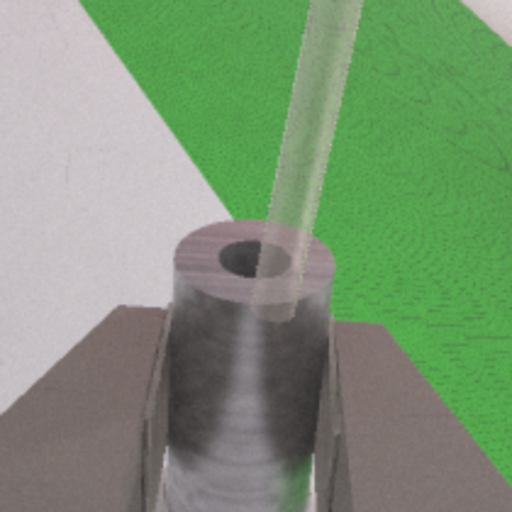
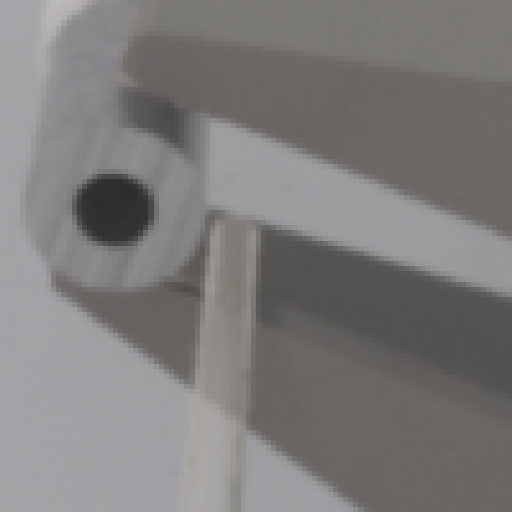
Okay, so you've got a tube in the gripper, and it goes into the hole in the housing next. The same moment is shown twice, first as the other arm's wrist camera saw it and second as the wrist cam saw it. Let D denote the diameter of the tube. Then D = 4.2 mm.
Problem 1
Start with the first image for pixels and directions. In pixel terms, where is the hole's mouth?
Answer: (254, 258)
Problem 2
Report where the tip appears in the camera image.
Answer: (271, 310)
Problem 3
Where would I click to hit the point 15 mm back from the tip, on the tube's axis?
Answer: (302, 162)
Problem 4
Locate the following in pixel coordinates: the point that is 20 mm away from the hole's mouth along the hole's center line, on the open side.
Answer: (268, 76)
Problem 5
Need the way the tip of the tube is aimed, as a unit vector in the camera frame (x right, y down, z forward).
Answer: [-0.19, 0.91, 0.37]
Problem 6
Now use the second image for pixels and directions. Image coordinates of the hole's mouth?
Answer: (114, 210)
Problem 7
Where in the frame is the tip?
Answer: (234, 236)
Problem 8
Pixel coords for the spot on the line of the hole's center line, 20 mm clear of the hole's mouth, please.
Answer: (101, 321)
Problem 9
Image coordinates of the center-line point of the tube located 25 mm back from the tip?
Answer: (224, 346)
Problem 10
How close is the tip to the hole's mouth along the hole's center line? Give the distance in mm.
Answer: 1.2 mm
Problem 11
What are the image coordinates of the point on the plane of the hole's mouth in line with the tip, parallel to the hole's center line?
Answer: (234, 230)
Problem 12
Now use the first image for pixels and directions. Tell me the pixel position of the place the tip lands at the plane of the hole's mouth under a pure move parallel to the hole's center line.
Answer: (270, 320)
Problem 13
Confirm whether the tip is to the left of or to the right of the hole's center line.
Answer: right
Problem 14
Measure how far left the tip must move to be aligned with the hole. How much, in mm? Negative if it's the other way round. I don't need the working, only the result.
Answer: 2.0
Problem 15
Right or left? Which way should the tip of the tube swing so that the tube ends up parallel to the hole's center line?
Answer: right
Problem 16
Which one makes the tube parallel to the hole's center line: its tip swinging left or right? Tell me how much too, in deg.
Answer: 6° right
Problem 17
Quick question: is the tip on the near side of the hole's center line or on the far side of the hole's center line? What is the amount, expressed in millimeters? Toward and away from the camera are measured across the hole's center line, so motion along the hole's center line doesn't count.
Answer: 10.8 mm to the near side
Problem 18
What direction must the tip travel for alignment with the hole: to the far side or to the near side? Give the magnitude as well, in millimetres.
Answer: 10.8 mm to the far side
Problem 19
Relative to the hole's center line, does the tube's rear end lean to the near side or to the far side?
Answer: far side
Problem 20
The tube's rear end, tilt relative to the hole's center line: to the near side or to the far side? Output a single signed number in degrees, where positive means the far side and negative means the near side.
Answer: 4
